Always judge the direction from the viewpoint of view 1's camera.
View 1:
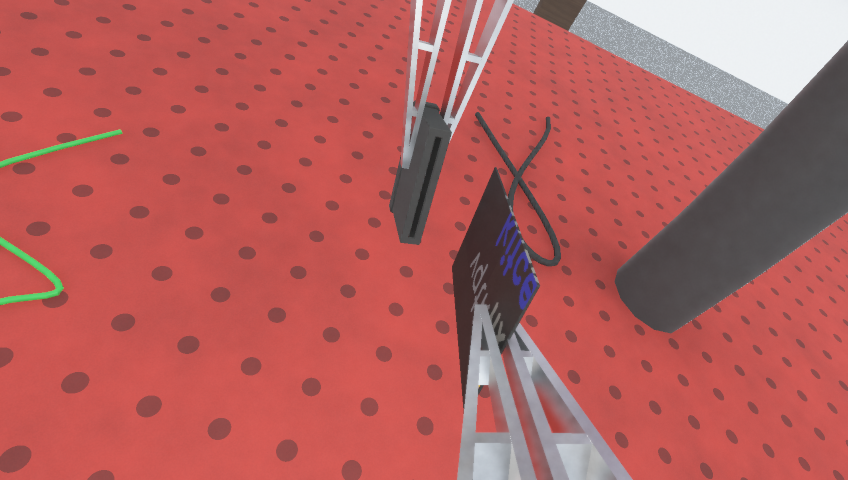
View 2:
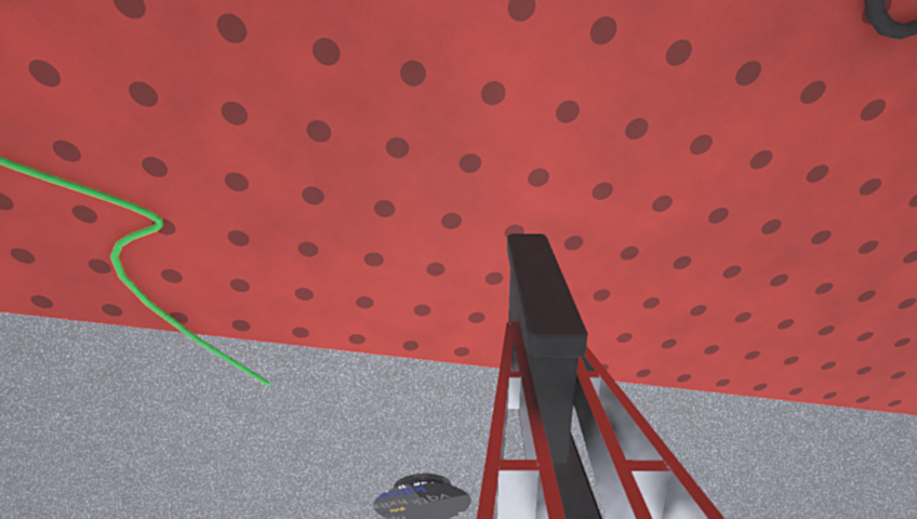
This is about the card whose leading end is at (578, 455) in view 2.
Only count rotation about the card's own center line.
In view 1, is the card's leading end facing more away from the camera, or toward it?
Away

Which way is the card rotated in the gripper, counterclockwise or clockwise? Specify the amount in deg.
Clockwise, 17.9°
